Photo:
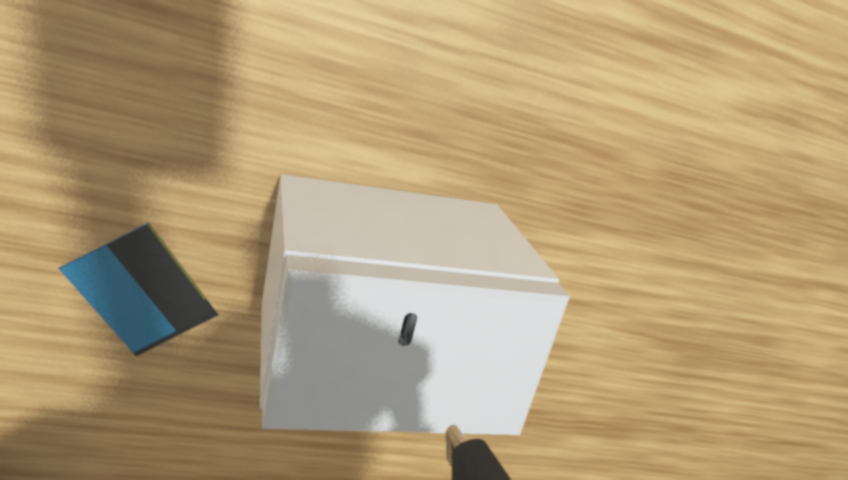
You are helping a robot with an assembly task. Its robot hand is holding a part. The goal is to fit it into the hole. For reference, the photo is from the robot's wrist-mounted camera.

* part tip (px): [451, 442]
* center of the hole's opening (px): [407, 329]
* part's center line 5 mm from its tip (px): [463, 460]
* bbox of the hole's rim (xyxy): [398, 312, 417, 345]
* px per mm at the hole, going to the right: 4.4
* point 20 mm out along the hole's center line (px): [427, 385]
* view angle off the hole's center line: 36°
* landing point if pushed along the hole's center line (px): [412, 331]
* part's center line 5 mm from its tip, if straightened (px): [459, 462]
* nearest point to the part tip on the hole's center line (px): [446, 439]
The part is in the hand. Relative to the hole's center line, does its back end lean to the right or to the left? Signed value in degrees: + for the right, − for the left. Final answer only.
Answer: 9
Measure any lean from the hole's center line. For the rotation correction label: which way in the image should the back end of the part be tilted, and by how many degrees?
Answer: Left, 9°
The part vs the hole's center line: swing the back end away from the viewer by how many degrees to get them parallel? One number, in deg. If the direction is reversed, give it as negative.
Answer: 0
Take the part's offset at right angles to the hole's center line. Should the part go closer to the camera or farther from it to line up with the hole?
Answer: Closer
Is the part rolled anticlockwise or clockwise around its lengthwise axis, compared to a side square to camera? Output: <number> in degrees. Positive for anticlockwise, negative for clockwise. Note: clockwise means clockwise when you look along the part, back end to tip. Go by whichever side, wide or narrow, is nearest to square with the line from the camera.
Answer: -23
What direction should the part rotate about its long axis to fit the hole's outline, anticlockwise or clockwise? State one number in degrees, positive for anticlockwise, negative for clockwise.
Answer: -14
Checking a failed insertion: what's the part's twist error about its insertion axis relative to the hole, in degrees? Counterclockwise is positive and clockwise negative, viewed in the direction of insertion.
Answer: 14°
